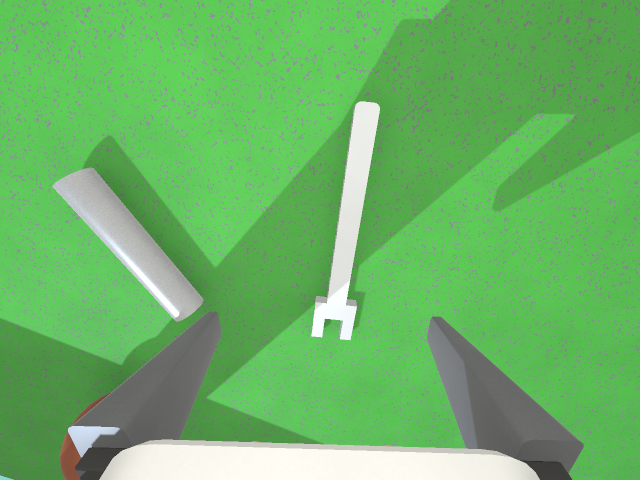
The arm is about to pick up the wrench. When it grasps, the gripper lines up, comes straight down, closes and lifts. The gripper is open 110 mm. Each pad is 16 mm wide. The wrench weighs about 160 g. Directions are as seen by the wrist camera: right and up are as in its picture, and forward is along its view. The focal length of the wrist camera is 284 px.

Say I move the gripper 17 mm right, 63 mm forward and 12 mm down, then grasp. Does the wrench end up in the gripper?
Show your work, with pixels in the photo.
Open fingertips: (271, 314) and (418, 317)
Their height above the table: 4 mm
Way in: clear.
The fingers overlap it by 4 mm from their tips.
Width at the pads: 30 mm
Once gripped, the pads press on it head-on.
Weight: about 160 g
Center of mass: (344, 248), 56 mm horizontally from the middle of where it's gripped
The pads can hold that.
Answer: Yes

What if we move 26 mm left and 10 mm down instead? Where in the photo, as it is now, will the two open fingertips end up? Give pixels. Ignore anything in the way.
(171, 342) and (379, 347)

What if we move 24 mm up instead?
(219, 278) and (428, 282)

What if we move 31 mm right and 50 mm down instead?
(278, 416) and (487, 422)

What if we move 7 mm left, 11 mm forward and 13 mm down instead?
(214, 339) and (408, 344)

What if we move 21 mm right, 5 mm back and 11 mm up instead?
(257, 305) and (474, 309)

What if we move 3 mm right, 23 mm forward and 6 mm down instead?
(238, 322) and (419, 326)

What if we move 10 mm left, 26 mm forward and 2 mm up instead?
(218, 307) and (396, 311)

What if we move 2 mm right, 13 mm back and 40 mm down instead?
(214, 413) and (443, 419)
